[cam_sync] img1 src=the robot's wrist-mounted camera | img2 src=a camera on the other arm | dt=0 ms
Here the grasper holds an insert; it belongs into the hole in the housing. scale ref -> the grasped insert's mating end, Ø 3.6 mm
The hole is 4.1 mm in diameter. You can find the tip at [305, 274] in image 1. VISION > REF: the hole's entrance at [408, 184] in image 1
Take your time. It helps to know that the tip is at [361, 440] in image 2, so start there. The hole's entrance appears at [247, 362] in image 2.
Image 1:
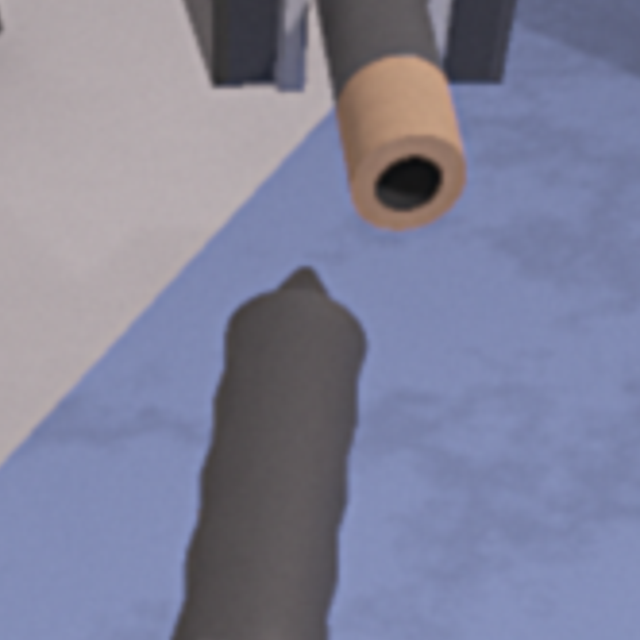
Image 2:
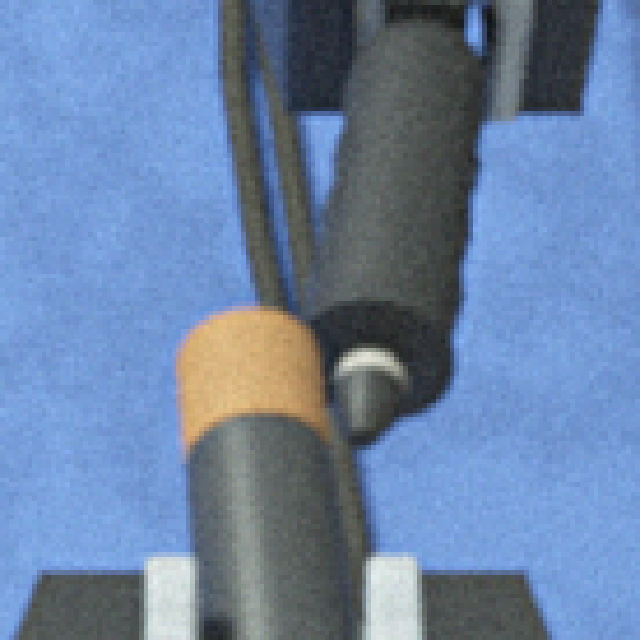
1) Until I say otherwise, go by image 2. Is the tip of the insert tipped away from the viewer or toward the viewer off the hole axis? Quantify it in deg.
Toward, 2°

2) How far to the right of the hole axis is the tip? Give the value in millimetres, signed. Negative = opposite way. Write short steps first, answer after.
Tip at [361, 440], hole at [247, 362]
Gap along the axis ≈ 0.3 mm
Pushed straight in, it lands at [362, 443]
Its miss has a component of 103.6 px to the right
Scale that way ≈ 20.09 px/mm
Offset = 103.6 / 20.09 = 5.2 mm
=> 5.2

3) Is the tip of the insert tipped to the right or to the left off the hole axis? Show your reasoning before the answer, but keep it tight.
Tip at [361, 440]
30 mm back along its center line: [418, 87]
If it were straight, that would be at [307, 81]
The difference has a component of 109.7 px to the right
At about 16.59 px/mm, that's 109.7 / 16.59 = 6.6 mm
Its tail end leans asin(6.6 / 30) = 13° that way, so its tip points to the left
=> Left

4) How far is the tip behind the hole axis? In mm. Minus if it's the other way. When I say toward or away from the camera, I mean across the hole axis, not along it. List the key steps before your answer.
Image 2: tip at [361, 440], hole at [247, 362]
Image 1: tip at [305, 274], hole at [408, 184]
Let g be the gap along the axis, d the offset away from image 2's camera, and s the offset to the right in image 2
s ≈ 5.2 mm
In image 2 it looks -4.5 mm out along the axis: 0.69 g - 0.72 d + 0.03 s = -4.5
In image 1 it looks 3.4 mm out along the axis: 0.67 g + 0.69 d - 0.27 s = 3.4
Solving: g = 0.3 mm, d = 6.7 mm
=> 6.7

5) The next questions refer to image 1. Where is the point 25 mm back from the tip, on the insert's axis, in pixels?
[256, 605]

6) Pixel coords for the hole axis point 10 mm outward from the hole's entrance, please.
[435, 308]

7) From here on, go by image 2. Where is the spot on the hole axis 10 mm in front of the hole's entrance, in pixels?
[233, 227]

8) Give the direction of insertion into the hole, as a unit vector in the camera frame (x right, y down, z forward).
[0.08, 0.81, -0.58]

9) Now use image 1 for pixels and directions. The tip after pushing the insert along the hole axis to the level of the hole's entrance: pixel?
[305, 271]
